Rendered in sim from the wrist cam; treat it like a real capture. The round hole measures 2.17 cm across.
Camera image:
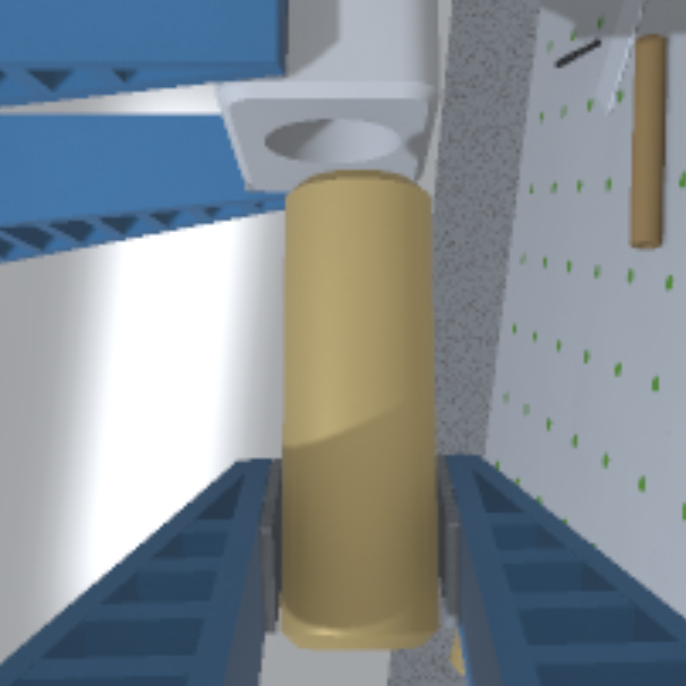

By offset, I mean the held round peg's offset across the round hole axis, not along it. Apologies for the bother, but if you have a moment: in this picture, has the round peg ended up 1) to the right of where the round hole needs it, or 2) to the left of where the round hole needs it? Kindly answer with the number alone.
1

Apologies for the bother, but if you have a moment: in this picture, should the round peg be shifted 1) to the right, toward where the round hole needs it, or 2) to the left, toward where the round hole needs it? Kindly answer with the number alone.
2

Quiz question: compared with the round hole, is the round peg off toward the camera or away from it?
Toward it

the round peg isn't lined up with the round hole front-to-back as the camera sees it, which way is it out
forward, toward the camera
